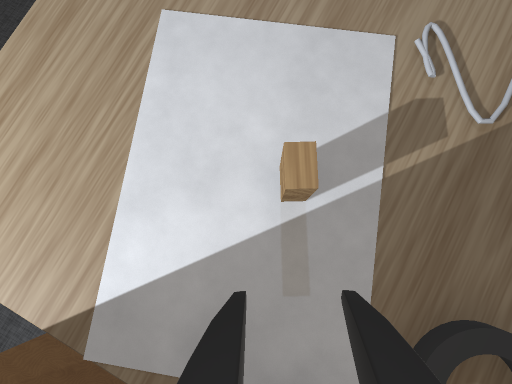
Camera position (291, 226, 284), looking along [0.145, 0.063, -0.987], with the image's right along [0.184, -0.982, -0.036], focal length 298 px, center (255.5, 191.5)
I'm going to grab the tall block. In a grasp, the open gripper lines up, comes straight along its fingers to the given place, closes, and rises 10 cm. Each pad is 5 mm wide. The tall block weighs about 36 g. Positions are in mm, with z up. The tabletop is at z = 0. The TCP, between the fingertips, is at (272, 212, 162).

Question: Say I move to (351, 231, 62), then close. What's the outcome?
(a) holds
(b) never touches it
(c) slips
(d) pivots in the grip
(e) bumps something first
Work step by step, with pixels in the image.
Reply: Open fingertips: (250, 160) and (299, 159)
Their height above the table: 62 mm
Way in: a finger hits the tall block at (301, 172).
Answer: e

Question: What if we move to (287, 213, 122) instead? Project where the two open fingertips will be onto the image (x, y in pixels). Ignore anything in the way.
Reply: (255, 251) and (325, 250)

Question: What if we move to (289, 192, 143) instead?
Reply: (300, 258) and (382, 256)

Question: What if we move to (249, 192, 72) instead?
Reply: (278, 309) and (333, 309)

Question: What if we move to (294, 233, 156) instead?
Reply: (210, 230) and (297, 229)

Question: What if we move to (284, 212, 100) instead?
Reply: (257, 255) and (318, 254)

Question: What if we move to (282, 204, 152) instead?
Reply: (271, 269) and (358, 268)

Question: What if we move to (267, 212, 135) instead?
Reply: (248, 294) and (326, 293)
